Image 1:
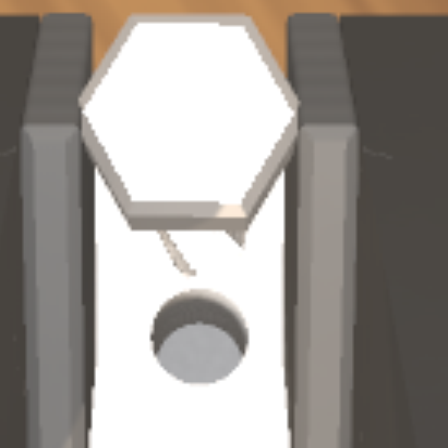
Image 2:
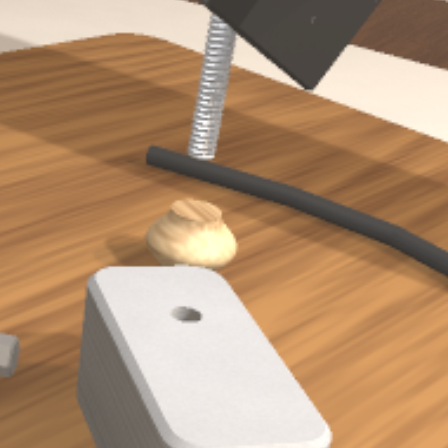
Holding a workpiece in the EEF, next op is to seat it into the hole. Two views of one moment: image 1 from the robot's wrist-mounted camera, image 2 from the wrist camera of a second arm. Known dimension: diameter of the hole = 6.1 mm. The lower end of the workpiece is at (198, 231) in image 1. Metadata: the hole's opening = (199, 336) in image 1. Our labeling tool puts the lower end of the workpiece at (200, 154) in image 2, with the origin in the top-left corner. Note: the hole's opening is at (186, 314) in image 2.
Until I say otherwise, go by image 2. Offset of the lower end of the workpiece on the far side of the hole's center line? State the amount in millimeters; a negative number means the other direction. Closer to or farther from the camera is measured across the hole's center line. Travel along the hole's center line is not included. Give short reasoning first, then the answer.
Tip at (200, 154), hole at (186, 314)
Gap along the axis ≈ 30.8 mm
Pushed straight in, it lands at (175, 315)
Its miss has a component of 2.3 px towards the camera
Scale that way ≈ 2.44 px/mm
Offset = 2.3 / 2.44 = 0.9 mm
So: -0.9

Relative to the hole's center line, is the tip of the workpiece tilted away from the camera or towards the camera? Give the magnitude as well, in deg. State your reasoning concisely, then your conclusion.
Tip at (200, 154)
20 mm back along its center line: (222, 31)
If it were straight, that would be at (220, 30)
The difference has a component of 0.2 px towards the camera
At about 1.56 px/mm, that's 0.2 / 1.56 = 0.1 mm
Its rear end leans asin(0.1 / 20) = 0° that way
So: 0°

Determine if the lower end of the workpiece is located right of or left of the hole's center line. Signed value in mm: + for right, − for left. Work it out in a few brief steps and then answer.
Tip at (200, 154), hole at (186, 314)
Gap along the axis ≈ 30.8 mm
Pushed straight in, it lands at (175, 315)
Its miss has a component of 11.0 px left
Scale that way ≈ 5.24 px/mm
Offset = 11.0 / 5.24 = 2.1 mm
So: -2.1

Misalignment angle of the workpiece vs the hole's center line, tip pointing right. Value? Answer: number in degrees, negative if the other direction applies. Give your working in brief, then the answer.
Tip at (200, 154)
20 mm back along its center line: (222, 31)
If it were straight, that would be at (220, 30)
The difference has a component of 2.0 px right
At about 6.26 px/mm, that's 2.0 / 6.26 = 0.3 mm
Its rear end leans asin(0.3 / 20) = 1° that way, so its tip points left
So: -1
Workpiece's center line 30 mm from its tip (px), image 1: (190, 134)
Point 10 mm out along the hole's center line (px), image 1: (199, 319)
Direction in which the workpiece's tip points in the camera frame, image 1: [0.01, 0.16, 0.99]
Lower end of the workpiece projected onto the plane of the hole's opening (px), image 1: (198, 300)
